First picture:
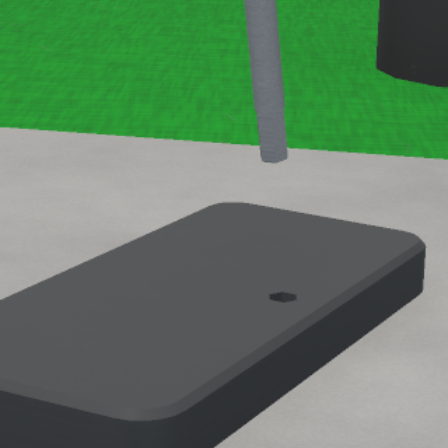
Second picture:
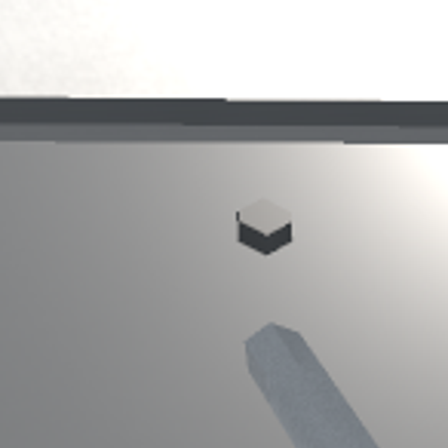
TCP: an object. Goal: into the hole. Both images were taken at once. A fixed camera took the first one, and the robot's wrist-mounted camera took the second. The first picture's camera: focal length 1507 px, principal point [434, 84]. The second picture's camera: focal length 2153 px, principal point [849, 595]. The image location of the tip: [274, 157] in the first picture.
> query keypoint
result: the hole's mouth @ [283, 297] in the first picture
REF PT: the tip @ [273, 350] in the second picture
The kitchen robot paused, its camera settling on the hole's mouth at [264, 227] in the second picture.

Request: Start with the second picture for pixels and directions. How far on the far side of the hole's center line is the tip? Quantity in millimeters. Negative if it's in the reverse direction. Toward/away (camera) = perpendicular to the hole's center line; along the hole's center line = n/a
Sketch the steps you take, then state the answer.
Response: The second picture: tip at [273, 350], hole at [264, 227]
The first picture: tip at [274, 157], hole at [283, 297]
Let g be the gap along the axis, d the offset away from the second picture's camera, and s the offset to the right in the second picture
s ≈ 1.1 mm
In the second picture it looks 10.3 mm out along the axis: 0.3 g + 0.95 d - 0.01 s = 10.3
In the first picture it looks 24.6 mm out along the axis: 0.94 g + 0.17 d - 0.28 s = 24.6
Solving: g = 26.0 mm, d = 2.6 mm
Answer: 2.6

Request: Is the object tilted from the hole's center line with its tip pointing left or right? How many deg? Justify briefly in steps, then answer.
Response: Tip at [273, 350]
20 mm back along its center line: [333, 442]
If it were straight, that would be at [270, 442]
The difference has a component of 62.5 px right
At about 13.29 px/mm, that's 62.5 / 13.29 = 4.7 mm
Its tail end leans asin(4.7 / 20) = 14° that way, so its tip points left
Answer: left, 14 deg

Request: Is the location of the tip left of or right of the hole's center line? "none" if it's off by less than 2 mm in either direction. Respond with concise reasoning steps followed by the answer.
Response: Tip at [273, 350], hole at [264, 227]
Gap along the axis ≈ 26.0 mm
Pushed straight in, it lands at [275, 253]
Its miss has a component of 11.9 px right
Scale that way ≈ 10.88 px/mm
Offset = 11.9 / 10.88 = 1.1 mm
Answer: none

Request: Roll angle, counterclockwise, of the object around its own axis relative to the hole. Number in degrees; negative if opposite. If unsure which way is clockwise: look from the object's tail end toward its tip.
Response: 4
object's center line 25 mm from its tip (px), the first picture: [262, 27]
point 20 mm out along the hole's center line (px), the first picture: [288, 191]
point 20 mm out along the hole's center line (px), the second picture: [261, 297]
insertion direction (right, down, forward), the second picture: [-0.22, -0.45, 0.86]
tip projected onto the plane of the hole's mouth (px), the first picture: [268, 295]
